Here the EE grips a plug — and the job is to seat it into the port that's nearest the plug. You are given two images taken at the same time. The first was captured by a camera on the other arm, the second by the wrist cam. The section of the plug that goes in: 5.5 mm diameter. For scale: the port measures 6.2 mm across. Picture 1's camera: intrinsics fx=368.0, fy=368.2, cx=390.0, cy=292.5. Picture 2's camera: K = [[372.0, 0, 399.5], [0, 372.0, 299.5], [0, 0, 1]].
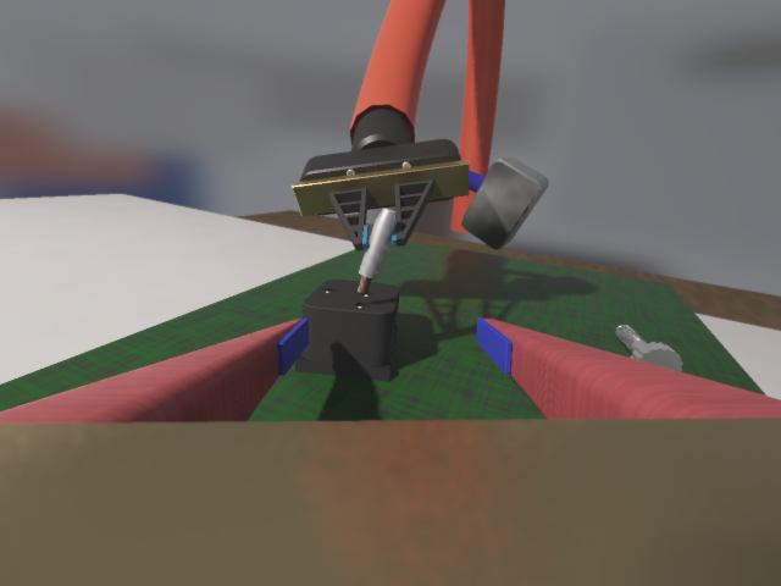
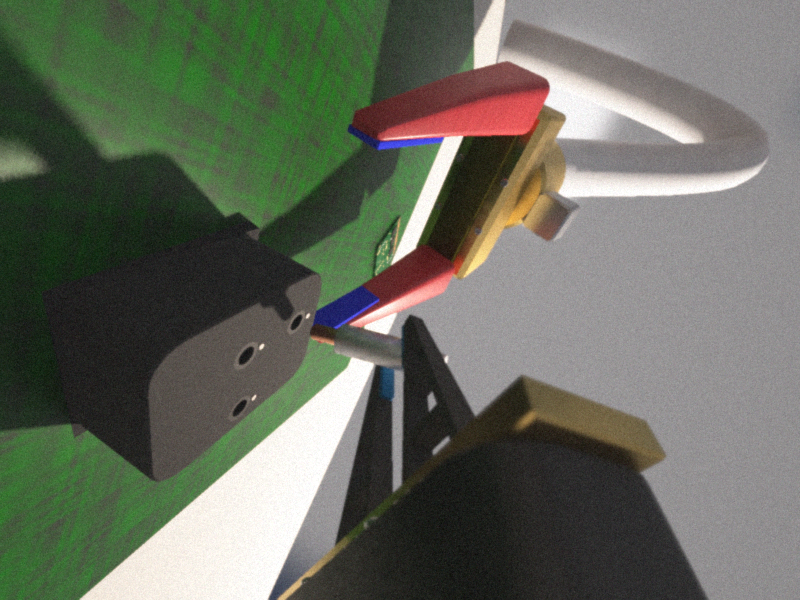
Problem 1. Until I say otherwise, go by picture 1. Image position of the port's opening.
(361, 304)
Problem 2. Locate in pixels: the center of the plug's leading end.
(361, 293)
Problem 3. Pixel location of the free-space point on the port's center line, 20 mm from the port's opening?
(363, 268)
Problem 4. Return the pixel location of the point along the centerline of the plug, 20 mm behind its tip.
(373, 259)
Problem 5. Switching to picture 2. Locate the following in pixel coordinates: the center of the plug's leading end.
(312, 330)
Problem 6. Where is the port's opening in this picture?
(296, 322)
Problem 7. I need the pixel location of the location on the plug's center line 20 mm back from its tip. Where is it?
(365, 345)
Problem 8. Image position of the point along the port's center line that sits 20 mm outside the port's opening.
(344, 350)
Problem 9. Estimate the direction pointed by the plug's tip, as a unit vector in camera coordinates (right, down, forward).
[-0.93, -0.21, 0.29]
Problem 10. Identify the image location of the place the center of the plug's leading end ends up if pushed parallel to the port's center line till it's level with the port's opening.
(297, 321)
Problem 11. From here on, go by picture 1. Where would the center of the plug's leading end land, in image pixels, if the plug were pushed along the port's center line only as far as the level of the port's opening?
(361, 304)
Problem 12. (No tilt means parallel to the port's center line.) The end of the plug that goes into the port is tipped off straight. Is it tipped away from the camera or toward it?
away
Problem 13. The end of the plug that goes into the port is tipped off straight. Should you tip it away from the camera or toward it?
toward
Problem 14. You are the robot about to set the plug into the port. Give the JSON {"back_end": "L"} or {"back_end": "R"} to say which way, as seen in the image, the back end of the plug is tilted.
{"back_end": "R"}
